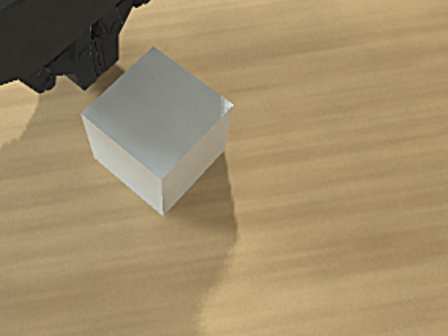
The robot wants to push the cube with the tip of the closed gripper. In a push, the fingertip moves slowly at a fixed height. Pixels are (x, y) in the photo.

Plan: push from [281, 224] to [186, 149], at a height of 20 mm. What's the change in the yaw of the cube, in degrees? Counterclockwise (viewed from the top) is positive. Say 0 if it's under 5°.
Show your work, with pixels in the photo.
In the photo, it goes mostly left.
The center of mass is at [158, 133]. Projected to the push's height, it's at [158, 127].
The push's line passes through the center of mass.
Pushing left, through the center of mass, slides it with almost no turn.
Answer: 0
